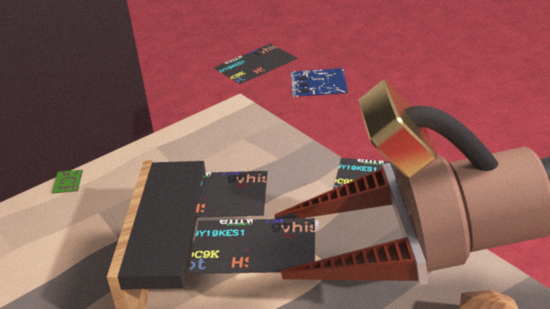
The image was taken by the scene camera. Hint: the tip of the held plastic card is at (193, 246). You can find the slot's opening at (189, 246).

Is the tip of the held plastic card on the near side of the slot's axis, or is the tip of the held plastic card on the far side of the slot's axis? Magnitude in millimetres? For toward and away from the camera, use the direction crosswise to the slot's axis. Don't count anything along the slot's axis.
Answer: Unclear from this view: probably between 7.0 mm to the near side and 9.0 mm to the far side. I'd look again from closer, or from another side.
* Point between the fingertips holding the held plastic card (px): (278, 245)
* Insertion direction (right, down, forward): [-1.00, 0.03, 0.07]
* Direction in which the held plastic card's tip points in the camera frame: [-1.00, 0.03, 0.07]
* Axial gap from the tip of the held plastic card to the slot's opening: 3.3 mm
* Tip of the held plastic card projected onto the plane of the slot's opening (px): (189, 246)
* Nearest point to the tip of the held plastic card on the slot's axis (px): (193, 246)
